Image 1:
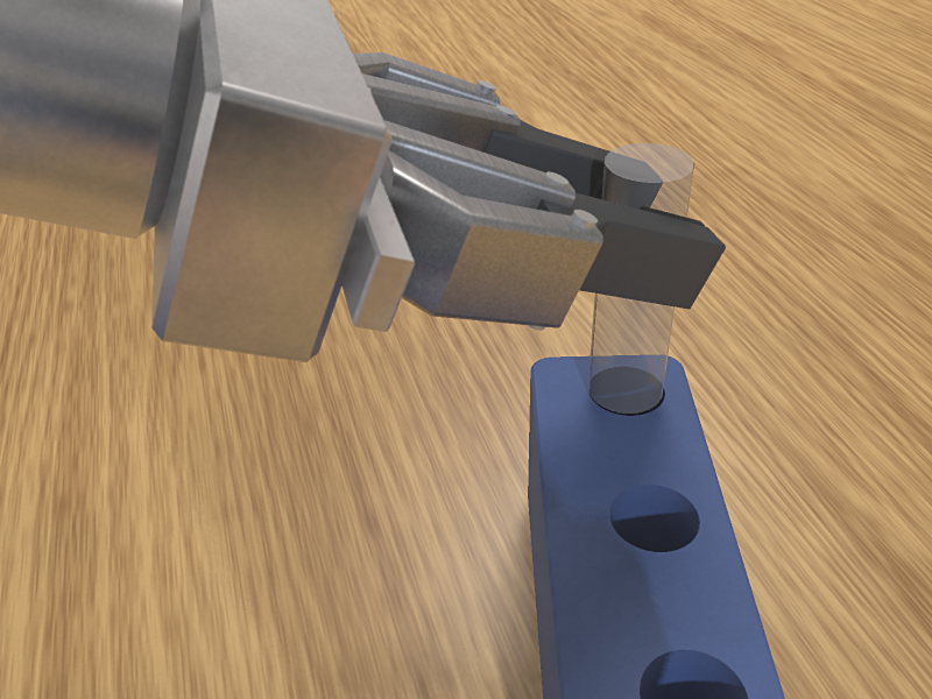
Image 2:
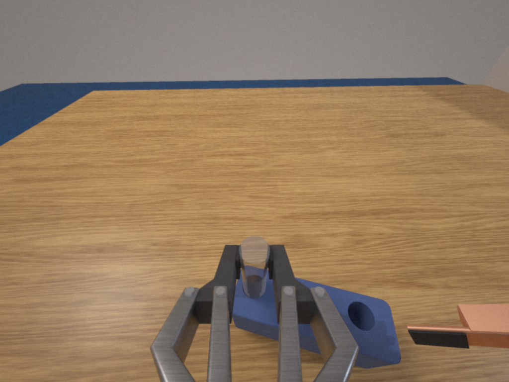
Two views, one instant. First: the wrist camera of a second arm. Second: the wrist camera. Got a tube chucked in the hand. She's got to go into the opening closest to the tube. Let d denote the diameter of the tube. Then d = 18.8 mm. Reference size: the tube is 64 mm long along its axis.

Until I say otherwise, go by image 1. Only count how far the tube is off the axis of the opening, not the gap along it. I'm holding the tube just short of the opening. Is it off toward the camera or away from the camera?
It's off toward the camera.

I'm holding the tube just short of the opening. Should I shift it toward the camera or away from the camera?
I should shift it away from the camera.
